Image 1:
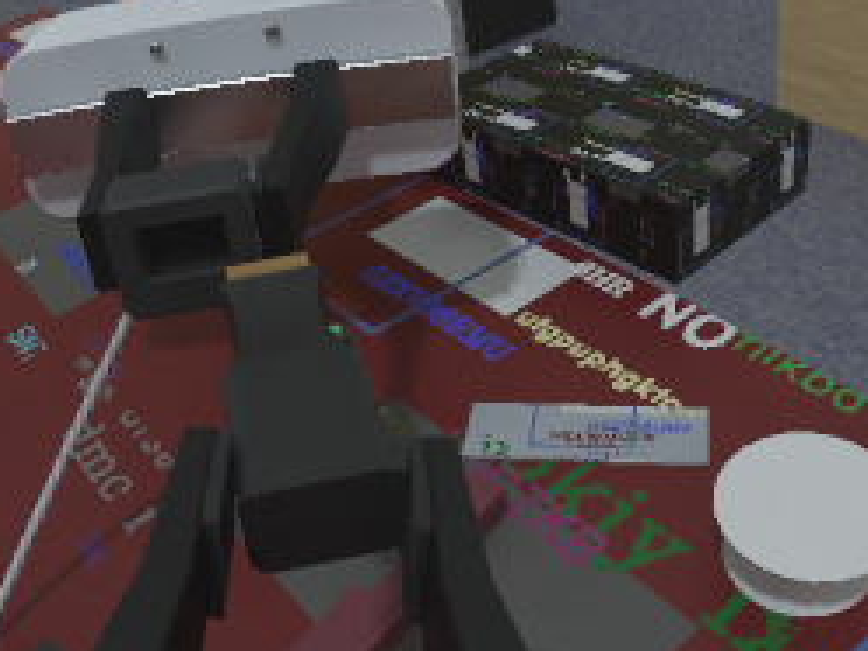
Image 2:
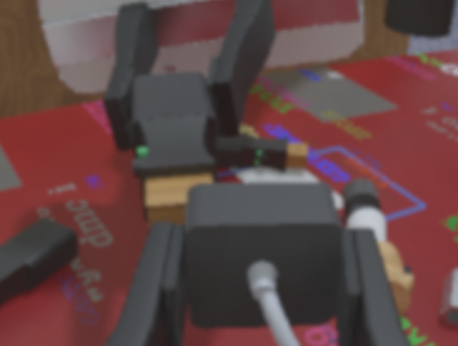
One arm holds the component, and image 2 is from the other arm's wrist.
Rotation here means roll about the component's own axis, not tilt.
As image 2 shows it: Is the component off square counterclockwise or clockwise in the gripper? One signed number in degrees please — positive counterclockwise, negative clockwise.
-8.7

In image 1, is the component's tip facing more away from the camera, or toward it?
Away
